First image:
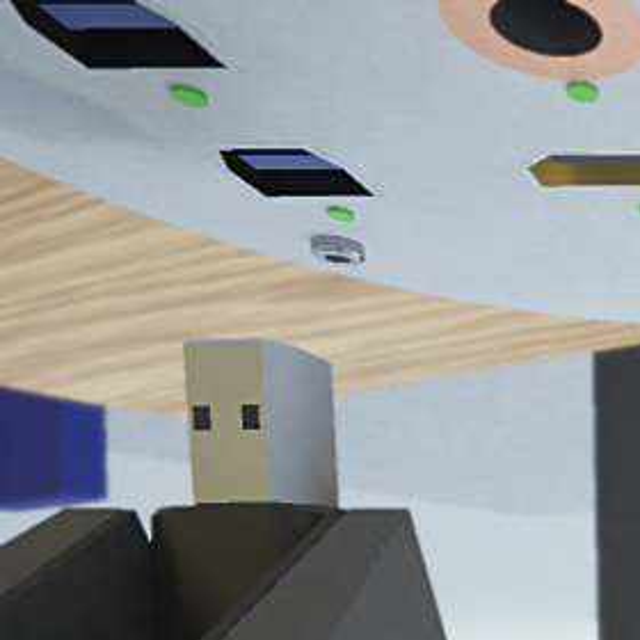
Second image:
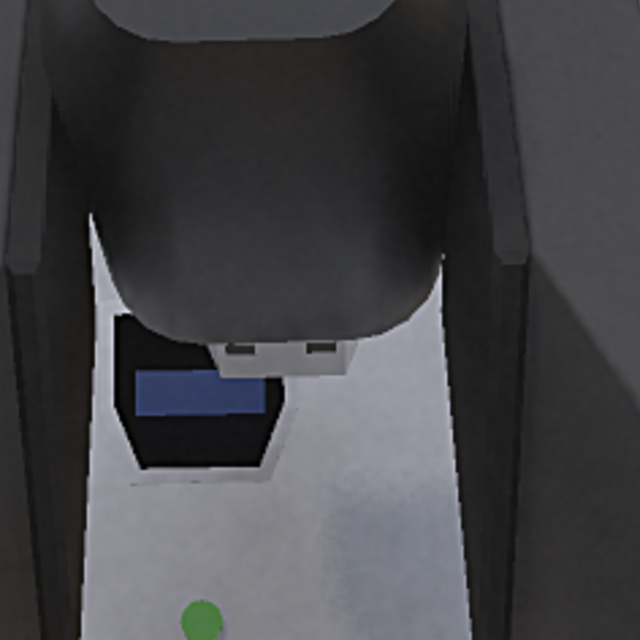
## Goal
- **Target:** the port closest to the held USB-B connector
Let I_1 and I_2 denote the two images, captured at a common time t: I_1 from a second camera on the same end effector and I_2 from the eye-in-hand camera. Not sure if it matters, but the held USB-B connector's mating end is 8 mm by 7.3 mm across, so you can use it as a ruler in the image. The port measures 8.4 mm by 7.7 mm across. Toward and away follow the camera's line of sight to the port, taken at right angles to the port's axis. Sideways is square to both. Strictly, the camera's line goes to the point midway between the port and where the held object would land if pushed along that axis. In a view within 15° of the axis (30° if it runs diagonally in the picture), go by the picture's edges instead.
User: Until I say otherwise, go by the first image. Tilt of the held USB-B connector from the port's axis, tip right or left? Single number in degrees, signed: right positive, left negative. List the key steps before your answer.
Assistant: Tip at [252, 349]
10 mm back along its center line: [260, 484]
If it were straight, that would be at [255, 483]
The difference has a component of 5.2 px right
At about 15.51 px/mm, that's 5.2 / 15.51 = 0.3 mm
Its back end leans asin(0.3 / 10) = 2° that way, so its tip points left
Answer: -2
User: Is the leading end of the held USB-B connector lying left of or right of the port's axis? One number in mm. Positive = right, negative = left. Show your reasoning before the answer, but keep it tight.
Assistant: Tip at [252, 349], port at [291, 173]
Gap along the axis ≈ 12.3 mm
Pushed straight in, it lands at [248, 184]
Its miss has a component of 44.3 px left
Scale that way ≈ 15.98 px/mm
Offset = 44.3 / 15.98 = 2.8 mm
Answer: -2.8
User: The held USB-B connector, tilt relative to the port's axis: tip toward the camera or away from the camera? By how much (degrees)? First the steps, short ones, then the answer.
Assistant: If it were straight, the held USB-B connector would be seen about 76° from end-on
It's seen about 77° from end-on
Its back end leans 77 - 76 = 1° away from the camera, so its tip points toward the camera
Answer: 1 deg toward
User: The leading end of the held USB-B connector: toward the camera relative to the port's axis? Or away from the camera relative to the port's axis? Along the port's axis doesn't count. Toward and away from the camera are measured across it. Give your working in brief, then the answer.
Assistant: Tip at [252, 349], port at [291, 173]
Gap along the axis ≈ 12.3 mm
Pushed straight in, it lands at [248, 184]
Its miss has a component of 19.8 px away from the camera
Scale that way ≈ 5.28 px/mm
Offset = 19.8 / 5.28 = 3.8 mm
Answer: away
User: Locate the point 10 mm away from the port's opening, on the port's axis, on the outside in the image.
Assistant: [294, 310]
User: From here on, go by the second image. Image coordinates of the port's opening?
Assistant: [199, 389]
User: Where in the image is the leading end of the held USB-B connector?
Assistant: [282, 299]
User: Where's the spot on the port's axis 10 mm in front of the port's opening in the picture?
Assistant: [191, 350]
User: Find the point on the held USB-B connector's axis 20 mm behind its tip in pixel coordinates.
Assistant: [269, 170]
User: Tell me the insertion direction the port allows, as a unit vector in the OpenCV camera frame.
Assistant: [0.02, 0.37, 0.93]
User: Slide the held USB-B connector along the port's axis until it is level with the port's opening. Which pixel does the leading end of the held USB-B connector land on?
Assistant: [284, 350]
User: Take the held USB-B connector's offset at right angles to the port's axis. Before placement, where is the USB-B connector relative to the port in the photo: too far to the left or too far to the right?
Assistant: It's too far to the right.
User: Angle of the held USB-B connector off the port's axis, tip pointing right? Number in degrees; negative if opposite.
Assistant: 1
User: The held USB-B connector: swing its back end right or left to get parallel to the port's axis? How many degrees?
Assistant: 1 deg right
